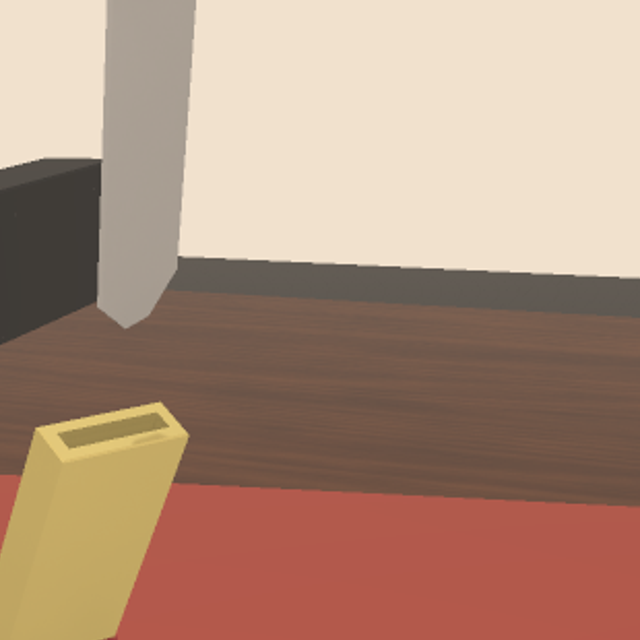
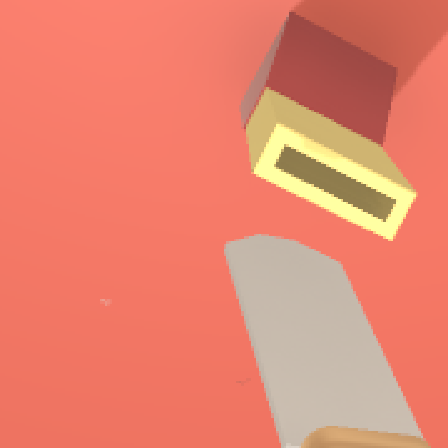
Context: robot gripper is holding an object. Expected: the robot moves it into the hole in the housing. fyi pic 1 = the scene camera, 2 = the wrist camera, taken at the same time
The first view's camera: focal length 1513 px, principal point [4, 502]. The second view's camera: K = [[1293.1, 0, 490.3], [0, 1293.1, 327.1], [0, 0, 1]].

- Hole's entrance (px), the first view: [114, 430]
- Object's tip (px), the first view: [136, 321]
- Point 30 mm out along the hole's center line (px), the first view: [153, 308]
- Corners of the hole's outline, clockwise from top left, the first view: [56, 433], [157, 412], [169, 427], [68, 449]
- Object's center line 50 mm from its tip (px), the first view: [148, 87]
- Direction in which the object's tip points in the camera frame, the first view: [0.01, 0.75, 0.66]
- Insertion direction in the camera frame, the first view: [-0.20, 0.72, 0.66]
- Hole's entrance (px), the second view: [336, 183]
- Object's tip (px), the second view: [276, 239]
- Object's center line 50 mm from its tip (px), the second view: [327, 371]
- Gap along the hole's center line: 16.8 mm
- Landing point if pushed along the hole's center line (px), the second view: [272, 219]
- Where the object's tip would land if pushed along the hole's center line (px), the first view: [115, 387]

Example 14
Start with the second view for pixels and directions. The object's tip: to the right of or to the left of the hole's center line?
Left

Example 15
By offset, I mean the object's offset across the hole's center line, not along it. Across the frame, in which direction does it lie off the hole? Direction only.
left

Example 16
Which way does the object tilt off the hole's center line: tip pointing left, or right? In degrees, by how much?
Left, 6°

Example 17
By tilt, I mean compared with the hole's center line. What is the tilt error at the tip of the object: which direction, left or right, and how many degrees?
Left, 6°

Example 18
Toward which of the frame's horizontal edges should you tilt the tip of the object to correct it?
Toward the bottom edge

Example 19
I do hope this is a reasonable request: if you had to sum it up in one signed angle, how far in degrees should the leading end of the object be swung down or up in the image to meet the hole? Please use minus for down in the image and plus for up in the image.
-11°

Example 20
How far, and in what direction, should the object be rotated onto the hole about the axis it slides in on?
13 degrees clockwise

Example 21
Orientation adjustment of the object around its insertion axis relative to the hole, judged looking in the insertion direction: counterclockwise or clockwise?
clockwise

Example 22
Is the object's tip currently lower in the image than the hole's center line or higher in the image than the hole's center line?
Lower

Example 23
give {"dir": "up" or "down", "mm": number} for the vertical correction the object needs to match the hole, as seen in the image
{"dir": "up", "mm": 6.6}
